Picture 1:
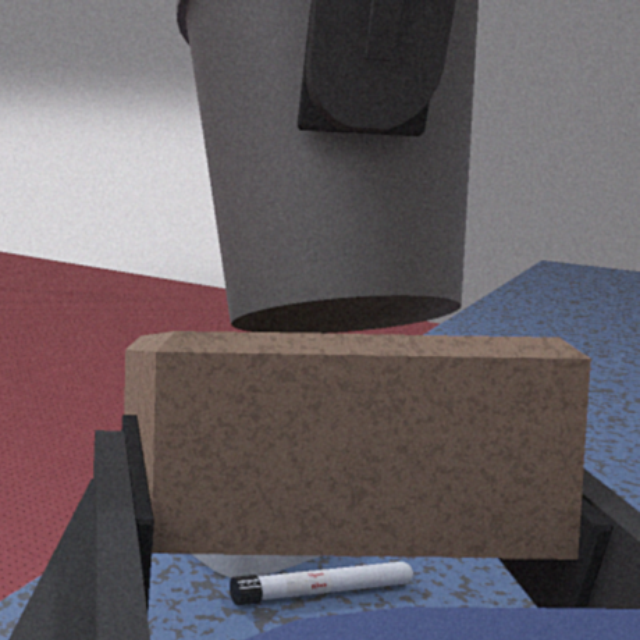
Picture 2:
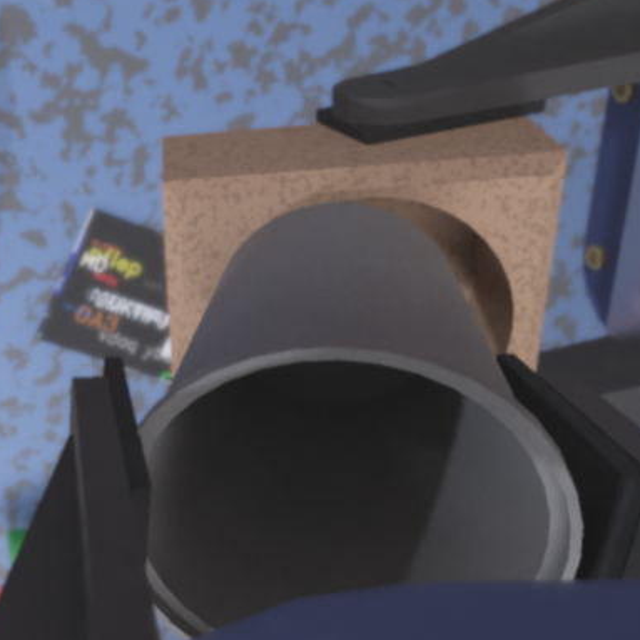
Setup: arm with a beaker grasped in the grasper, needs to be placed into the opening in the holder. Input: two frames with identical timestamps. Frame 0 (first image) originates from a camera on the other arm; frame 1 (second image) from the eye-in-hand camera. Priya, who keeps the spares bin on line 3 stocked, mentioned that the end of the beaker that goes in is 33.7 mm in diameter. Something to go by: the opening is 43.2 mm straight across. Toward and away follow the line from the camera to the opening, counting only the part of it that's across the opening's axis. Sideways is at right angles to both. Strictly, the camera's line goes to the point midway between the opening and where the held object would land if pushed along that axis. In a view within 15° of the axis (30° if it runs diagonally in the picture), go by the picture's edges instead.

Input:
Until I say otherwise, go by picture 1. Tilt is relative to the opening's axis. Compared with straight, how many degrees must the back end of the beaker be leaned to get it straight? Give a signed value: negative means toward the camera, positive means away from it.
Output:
-6.9°
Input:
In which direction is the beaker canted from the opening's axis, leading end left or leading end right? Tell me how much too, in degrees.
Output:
right, 4.8 degrees
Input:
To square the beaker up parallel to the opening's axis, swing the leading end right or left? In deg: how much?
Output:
left, 4.8 degrees
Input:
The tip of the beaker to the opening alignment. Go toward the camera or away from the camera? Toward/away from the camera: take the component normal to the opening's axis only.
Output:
toward
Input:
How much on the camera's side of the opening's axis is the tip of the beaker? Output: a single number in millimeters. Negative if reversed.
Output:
-6.0
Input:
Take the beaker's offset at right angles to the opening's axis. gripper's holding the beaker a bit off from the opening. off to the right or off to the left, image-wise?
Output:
to the right
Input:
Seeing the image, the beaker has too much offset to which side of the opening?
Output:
The right
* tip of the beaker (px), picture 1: (341, 317)
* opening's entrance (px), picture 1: (312, 336)
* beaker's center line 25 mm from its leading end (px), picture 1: (334, 157)
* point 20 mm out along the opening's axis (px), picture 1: (317, 199)
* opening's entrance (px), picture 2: (359, 334)
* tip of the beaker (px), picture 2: (332, 310)
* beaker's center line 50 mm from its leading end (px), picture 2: (330, 530)
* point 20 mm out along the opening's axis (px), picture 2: (384, 400)
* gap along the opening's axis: 3.1 mm
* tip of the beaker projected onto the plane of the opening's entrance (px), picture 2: (329, 301)
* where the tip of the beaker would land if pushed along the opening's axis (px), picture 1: (340, 337)
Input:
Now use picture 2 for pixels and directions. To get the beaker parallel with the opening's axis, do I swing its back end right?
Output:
yes
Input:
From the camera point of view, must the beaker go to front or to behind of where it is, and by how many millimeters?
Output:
To behind, 6.9 mm
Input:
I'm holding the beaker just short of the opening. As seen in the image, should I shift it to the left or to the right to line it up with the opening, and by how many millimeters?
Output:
To the right, 2.5 mm
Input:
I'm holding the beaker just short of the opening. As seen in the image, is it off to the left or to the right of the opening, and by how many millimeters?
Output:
To the left, 2.5 mm
